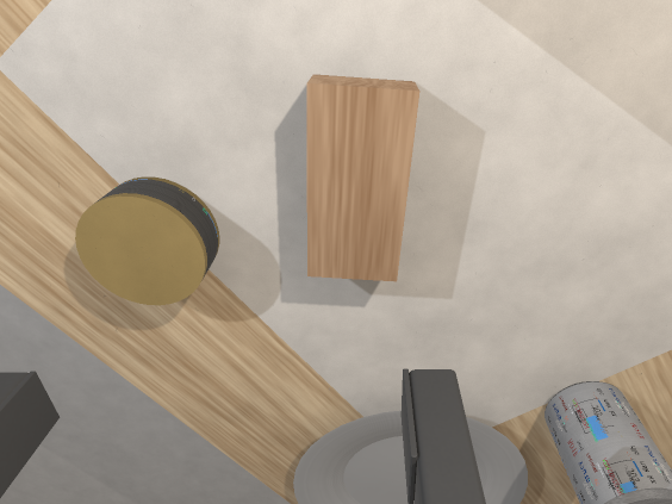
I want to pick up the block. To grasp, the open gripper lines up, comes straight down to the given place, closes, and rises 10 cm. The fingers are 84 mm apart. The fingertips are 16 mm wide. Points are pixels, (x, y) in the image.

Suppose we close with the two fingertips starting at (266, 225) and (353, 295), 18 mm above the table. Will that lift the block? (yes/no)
no
